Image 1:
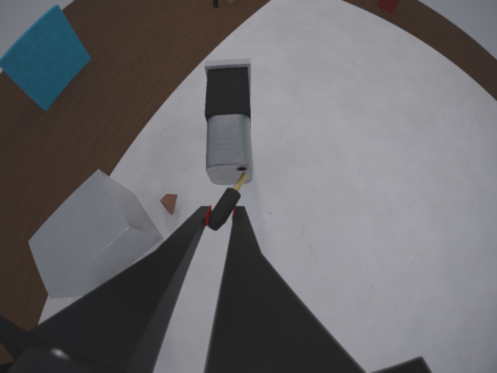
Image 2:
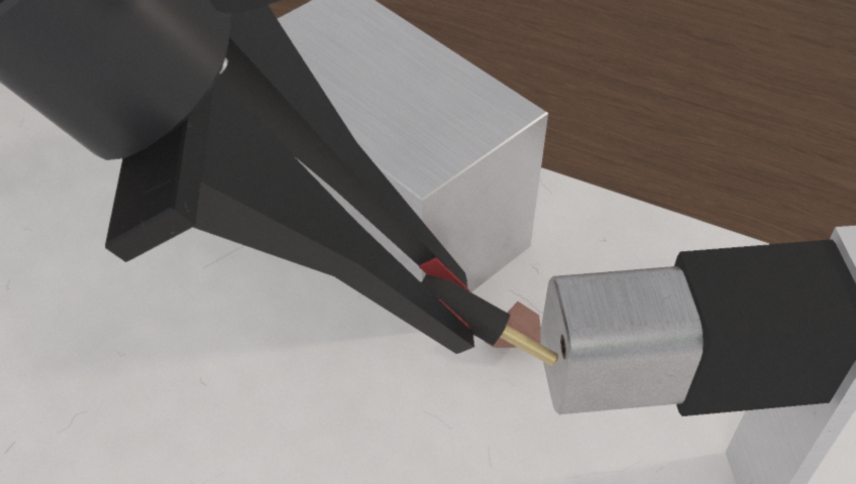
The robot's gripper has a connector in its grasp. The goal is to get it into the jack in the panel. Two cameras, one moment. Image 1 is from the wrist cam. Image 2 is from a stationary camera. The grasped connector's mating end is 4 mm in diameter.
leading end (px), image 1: (245, 173)
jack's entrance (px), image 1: (241, 168)
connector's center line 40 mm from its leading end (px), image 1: (216, 221)
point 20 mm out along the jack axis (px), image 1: (243, 198)
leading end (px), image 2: (556, 360)
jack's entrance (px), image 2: (563, 346)
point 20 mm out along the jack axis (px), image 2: (494, 352)
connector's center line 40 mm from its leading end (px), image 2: (434, 292)
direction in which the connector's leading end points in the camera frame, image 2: [0.87, 0.49, 0.01]
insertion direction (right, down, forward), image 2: [0.99, -0.08, 0.07]
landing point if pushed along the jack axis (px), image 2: (563, 360)
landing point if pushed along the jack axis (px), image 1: (245, 170)

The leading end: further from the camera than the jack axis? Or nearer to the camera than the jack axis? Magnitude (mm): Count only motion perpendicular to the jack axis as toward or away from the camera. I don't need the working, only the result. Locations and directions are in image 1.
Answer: further, 3.1 mm

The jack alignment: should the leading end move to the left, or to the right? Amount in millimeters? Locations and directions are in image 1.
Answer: left, 2.4 mm

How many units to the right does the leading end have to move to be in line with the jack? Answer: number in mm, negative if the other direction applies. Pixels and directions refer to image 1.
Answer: -2.4

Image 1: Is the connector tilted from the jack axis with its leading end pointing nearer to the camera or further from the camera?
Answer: further

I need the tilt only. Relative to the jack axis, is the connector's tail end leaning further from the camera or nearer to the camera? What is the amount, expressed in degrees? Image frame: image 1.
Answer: nearer, 21 degrees

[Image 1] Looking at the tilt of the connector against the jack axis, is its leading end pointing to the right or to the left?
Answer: right

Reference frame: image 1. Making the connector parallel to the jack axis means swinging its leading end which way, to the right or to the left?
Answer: left
